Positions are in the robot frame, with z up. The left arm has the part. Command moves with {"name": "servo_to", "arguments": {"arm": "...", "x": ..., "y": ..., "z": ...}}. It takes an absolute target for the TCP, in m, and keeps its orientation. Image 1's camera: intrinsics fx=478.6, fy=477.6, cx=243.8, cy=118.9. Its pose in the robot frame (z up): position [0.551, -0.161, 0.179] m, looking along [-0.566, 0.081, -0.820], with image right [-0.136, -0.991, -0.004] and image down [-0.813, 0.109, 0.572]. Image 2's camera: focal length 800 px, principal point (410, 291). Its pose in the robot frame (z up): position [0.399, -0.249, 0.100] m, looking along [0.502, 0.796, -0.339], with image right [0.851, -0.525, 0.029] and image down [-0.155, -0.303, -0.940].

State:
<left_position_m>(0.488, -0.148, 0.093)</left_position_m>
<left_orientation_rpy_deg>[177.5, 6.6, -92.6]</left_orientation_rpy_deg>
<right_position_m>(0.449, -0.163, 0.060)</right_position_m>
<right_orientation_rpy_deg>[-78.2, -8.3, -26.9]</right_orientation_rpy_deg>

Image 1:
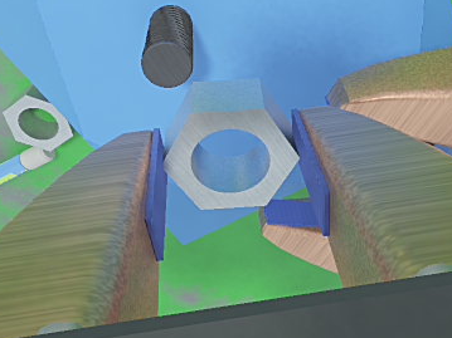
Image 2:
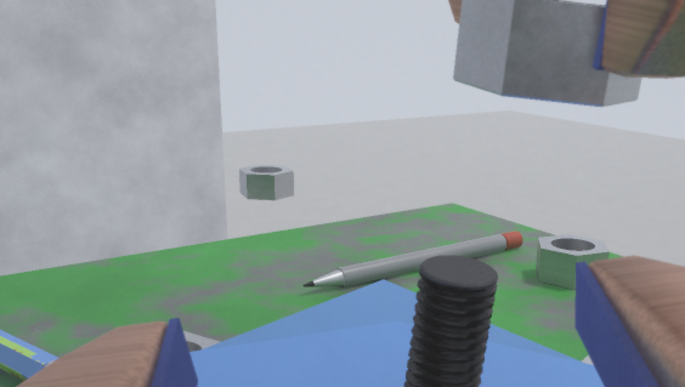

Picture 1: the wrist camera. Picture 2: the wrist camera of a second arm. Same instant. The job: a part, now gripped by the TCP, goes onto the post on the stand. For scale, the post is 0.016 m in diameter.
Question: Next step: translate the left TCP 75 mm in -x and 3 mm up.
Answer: {"name": "servo_to", "arguments": {"arm": "left", "x": 0.413, "y": -0.148, "z": 0.096}}
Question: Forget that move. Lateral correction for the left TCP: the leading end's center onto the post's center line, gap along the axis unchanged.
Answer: {"name": "servo_to", "arguments": {"arm": "left", "x": 0.489, "y": -0.132, "z": 0.095}}
